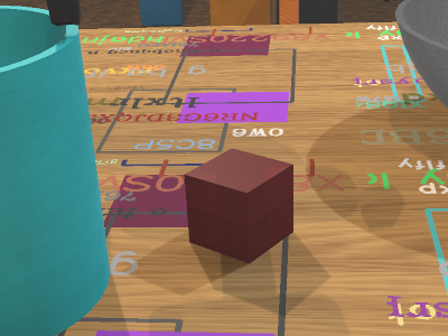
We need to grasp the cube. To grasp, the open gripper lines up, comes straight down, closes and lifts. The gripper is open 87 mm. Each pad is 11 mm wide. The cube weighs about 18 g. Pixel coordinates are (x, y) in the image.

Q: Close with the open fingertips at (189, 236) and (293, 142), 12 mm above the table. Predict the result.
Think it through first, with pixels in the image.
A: Way in: clear.
The fingers overlap it by 14 mm from their tips.
Width at the pads: 28 mm
Once gripped, the pads press on it about 5° from head-on.
Weight: about 18 g
Center of mass: (240, 203), 7 mm horizontally from the middle of where it's gripped
The pads can hold that.
Answer: It's held firmly, and lifts cleanly.
